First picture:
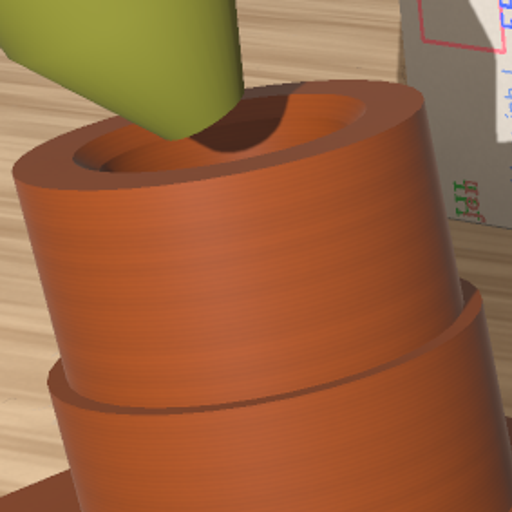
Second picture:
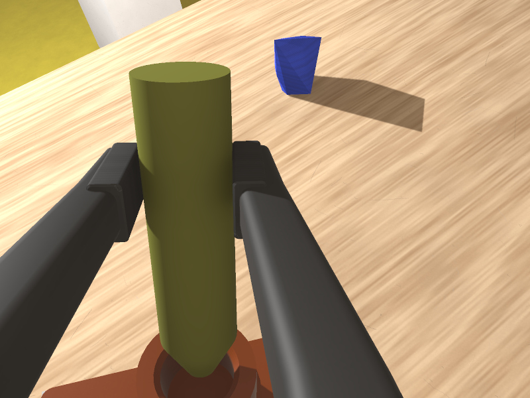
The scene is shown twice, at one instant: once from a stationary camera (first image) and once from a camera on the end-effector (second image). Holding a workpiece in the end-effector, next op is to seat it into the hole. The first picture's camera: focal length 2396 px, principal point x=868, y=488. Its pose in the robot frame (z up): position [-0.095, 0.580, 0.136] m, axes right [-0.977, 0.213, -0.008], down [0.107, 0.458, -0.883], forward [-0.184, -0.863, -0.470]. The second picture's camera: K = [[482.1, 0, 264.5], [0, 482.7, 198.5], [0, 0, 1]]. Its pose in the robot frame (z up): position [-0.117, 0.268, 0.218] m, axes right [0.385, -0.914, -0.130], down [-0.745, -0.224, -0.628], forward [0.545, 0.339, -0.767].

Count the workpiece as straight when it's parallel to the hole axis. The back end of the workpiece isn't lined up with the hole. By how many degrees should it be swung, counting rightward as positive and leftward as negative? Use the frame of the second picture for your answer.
-6°
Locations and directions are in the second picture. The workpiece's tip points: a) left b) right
a
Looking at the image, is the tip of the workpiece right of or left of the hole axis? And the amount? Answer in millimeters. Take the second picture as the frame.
Right, 1.9 mm
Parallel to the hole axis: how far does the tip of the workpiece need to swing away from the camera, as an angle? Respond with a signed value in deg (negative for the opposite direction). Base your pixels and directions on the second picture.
21
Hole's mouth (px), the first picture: x=221, y=131
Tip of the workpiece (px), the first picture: x=203, y=112
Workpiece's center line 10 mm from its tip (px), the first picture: x=148, y=32
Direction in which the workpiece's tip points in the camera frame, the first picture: [0.42, 0.73, 0.54]
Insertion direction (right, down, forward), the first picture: [0.12, 0.92, 0.38]
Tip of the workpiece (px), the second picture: x=201, y=366
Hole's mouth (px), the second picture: x=196, y=371
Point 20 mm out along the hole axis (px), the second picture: x=191, y=346
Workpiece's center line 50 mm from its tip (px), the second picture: x=192, y=244
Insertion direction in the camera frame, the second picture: [-0.01, 0.66, 0.75]
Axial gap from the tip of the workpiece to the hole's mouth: 2.0 mm
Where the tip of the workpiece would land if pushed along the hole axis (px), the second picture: x=201, y=369
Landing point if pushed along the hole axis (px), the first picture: x=208, y=130
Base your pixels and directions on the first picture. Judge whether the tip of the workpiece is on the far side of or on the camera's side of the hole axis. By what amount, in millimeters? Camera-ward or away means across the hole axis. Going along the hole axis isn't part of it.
Far side, 1.4 mm
